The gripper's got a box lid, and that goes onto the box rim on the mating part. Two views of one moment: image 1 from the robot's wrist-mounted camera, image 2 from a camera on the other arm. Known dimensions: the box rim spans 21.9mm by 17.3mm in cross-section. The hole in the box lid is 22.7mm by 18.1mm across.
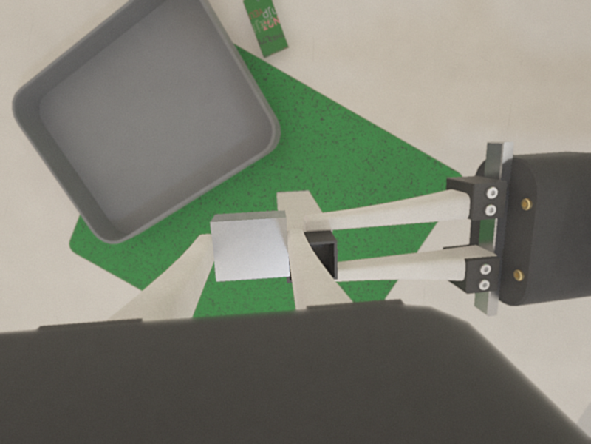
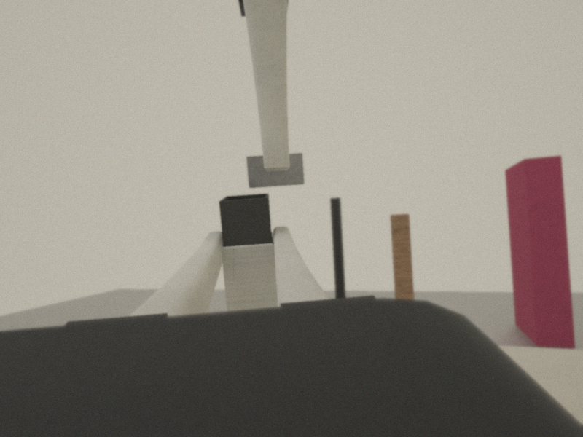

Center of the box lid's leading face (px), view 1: [252, 239]
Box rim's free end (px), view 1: [311, 262]
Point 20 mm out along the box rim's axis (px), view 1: [317, 281]
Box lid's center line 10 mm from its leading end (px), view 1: [251, 247]
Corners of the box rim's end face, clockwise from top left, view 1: [284, 244], [337, 240], [338, 279], [286, 283]
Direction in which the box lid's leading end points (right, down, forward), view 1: [-0.07, -0.24, 0.97]
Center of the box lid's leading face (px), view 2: [276, 184]
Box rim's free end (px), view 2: [245, 196]
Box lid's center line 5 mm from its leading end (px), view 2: [275, 173]
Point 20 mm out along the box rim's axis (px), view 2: [241, 143]
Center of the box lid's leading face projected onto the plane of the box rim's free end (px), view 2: [276, 190]
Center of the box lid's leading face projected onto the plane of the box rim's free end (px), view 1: [252, 237]

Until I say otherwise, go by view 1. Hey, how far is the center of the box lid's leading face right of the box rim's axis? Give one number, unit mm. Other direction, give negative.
-23.2

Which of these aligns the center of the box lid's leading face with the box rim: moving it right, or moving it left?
Right

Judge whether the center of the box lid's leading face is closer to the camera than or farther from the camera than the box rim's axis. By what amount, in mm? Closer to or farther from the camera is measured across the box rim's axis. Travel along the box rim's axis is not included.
Closer, 13.2 mm

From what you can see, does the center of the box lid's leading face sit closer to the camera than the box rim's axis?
Yes

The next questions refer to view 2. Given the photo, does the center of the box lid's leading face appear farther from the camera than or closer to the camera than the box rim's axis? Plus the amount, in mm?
Farther, 23.5 mm

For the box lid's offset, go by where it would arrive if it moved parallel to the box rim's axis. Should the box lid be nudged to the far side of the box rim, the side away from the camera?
No
